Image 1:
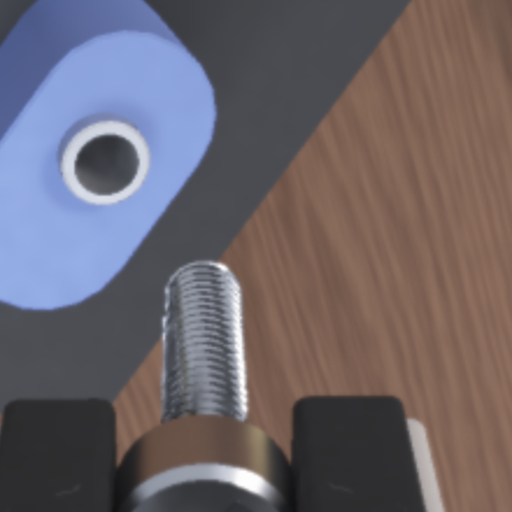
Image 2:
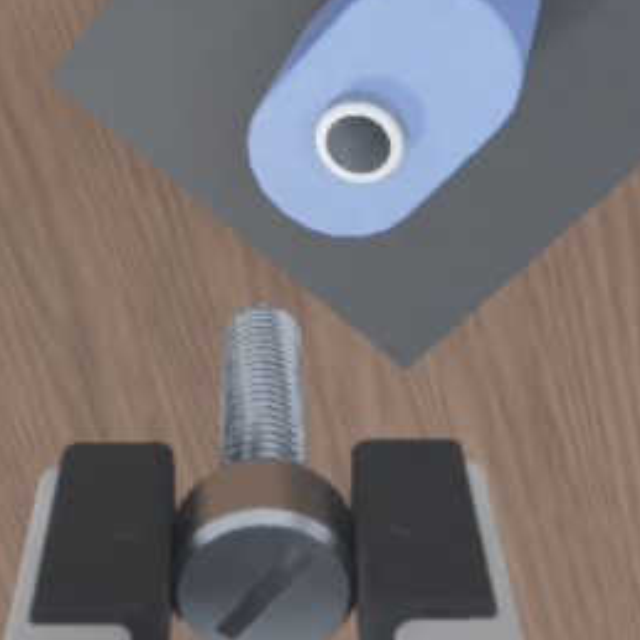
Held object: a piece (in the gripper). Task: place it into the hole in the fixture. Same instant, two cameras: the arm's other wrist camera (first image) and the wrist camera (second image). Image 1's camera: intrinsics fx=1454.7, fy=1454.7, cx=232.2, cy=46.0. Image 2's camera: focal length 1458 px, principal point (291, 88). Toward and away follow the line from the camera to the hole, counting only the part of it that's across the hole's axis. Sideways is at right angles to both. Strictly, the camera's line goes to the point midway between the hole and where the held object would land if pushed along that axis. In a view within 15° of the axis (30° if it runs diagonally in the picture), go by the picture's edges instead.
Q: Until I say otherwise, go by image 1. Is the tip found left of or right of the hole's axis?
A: right

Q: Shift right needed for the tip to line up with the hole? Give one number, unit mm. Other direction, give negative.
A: -2.5

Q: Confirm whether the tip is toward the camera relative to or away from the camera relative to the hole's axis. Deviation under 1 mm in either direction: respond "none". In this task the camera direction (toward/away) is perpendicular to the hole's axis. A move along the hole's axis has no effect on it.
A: none

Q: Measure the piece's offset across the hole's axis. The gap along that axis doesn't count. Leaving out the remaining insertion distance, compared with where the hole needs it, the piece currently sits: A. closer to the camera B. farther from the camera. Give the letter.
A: A

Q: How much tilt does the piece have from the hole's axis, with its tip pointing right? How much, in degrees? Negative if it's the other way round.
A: 15

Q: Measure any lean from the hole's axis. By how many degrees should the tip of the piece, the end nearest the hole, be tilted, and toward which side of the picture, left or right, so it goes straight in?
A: 15° to the left
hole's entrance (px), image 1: (107, 164)
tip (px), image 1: (203, 291)
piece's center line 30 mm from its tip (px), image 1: (204, 476)
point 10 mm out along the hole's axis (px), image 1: (123, 194)
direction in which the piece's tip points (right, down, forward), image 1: [-0.02, -0.37, 0.93]
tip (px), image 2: (262, 335)
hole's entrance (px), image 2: (358, 144)
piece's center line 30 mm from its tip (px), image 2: (263, 521)
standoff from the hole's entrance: 41.0 mm
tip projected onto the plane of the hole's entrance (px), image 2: (342, 154)
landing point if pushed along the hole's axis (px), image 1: (121, 151)
